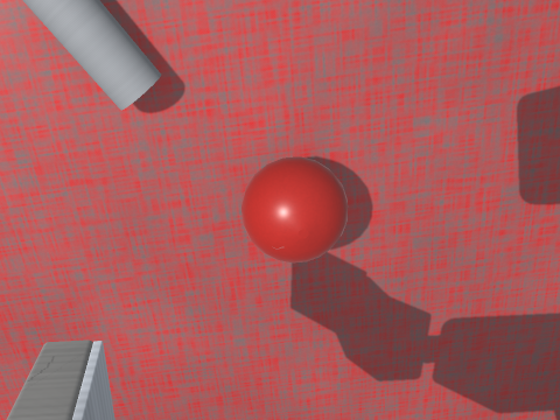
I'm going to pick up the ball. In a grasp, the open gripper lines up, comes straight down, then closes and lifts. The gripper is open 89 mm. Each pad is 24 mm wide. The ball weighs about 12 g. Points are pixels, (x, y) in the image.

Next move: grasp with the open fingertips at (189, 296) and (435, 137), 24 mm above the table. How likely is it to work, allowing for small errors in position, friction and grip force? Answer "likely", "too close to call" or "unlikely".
too close to call
